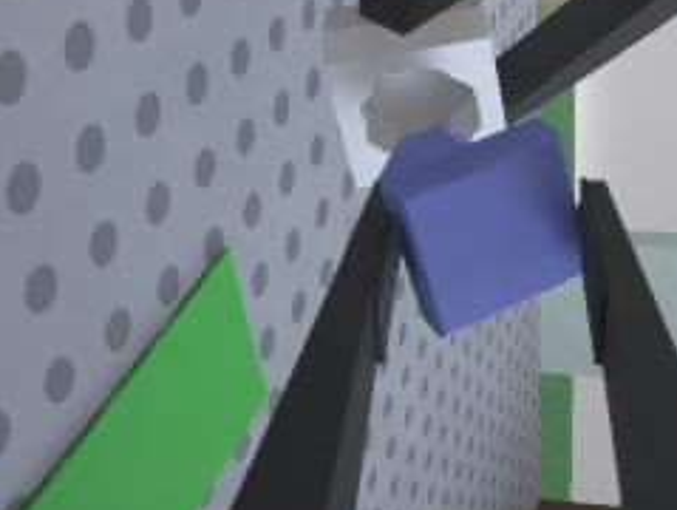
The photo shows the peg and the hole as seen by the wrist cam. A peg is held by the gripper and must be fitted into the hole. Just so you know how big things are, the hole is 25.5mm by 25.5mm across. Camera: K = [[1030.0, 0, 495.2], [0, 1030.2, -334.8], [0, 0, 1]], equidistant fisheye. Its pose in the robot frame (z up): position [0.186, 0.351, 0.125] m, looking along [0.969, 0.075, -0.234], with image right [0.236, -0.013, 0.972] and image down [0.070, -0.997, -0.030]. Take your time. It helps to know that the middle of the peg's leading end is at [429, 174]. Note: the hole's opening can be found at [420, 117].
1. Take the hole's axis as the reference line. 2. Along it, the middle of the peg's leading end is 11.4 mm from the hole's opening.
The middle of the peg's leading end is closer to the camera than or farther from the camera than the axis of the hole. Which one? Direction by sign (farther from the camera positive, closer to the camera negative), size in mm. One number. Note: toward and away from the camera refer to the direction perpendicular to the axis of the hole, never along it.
+7.7
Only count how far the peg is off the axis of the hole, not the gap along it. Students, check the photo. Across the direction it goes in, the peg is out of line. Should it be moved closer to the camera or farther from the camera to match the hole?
Closer
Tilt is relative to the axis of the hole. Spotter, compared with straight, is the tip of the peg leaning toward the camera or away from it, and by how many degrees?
Away from the camera, 16°
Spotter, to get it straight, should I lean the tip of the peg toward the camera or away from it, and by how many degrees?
Toward the camera, 16°
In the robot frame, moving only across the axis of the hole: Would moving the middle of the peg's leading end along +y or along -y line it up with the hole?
+y
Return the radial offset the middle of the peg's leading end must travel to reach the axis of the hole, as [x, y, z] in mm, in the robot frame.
[-2.5, 7.3, -0.1]
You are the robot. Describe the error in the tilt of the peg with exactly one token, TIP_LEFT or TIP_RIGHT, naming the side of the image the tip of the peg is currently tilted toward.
TIP_LEFT
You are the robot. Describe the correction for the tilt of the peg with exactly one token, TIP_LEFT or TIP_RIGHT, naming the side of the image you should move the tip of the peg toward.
TIP_RIGHT
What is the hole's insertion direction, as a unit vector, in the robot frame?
[0.89, 0.29, -0.35]
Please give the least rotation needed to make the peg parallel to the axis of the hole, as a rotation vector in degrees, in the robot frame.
[11, -17, 14]
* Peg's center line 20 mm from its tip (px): [467, 208]
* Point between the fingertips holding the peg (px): [490, 209]
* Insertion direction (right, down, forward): [-0.14, -0.22, 0.97]
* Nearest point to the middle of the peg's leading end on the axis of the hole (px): [424, 148]
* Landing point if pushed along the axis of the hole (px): [425, 142]
